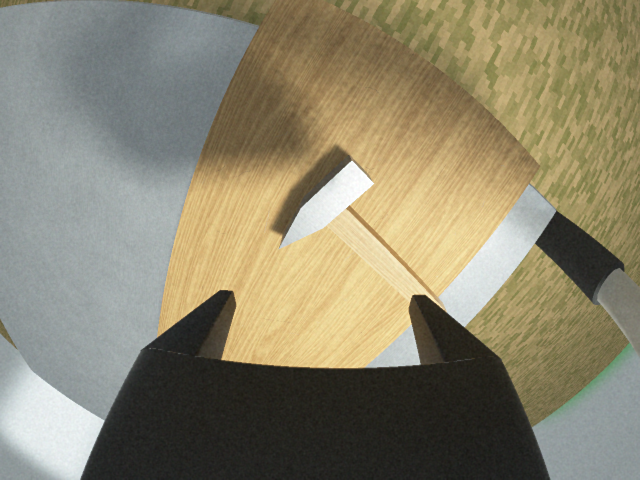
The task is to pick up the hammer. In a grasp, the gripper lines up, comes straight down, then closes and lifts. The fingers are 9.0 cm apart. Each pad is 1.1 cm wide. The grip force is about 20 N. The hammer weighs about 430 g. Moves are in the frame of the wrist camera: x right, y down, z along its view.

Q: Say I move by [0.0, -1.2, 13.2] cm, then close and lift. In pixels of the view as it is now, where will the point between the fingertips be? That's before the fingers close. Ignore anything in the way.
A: [321, 259]

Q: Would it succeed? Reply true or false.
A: false

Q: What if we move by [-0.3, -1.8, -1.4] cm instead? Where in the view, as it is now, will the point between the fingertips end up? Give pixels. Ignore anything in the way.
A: [316, 269]

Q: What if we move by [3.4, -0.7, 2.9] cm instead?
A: [377, 278]

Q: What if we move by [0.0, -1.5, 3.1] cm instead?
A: [322, 265]

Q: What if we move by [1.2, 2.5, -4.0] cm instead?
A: [354, 387]

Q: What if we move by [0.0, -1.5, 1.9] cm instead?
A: [322, 269]

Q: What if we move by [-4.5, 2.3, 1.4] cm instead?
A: [244, 333]

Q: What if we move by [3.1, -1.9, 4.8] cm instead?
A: [367, 257]

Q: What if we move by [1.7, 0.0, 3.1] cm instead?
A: [349, 290]
